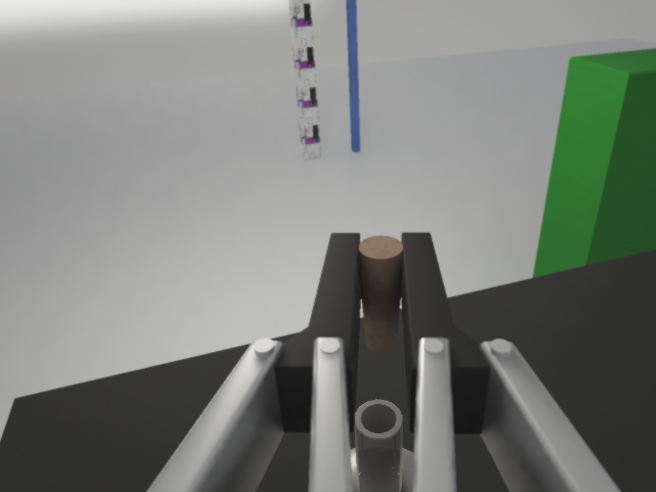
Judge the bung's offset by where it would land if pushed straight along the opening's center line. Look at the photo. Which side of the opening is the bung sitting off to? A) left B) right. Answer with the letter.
B
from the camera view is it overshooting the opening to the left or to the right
to the right
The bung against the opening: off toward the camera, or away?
away
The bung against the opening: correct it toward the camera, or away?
toward the camera
